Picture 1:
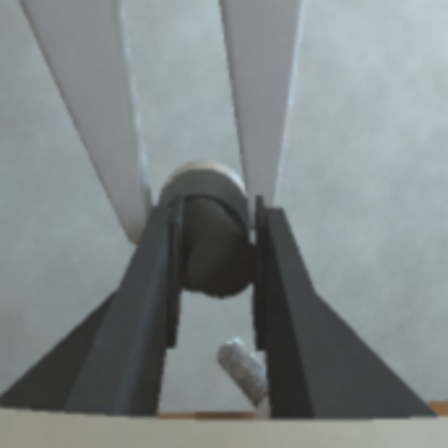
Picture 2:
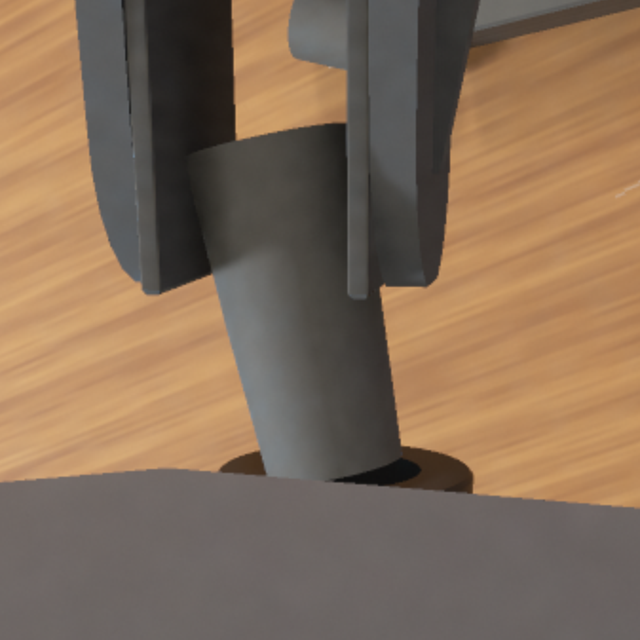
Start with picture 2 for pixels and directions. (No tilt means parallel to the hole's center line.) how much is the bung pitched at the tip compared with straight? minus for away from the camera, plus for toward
+5°
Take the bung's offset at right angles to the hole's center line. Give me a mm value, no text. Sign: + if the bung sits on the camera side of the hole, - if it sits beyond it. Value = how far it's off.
5
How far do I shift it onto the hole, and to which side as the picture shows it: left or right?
1 mm to the right
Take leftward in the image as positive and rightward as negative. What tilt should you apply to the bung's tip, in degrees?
11°
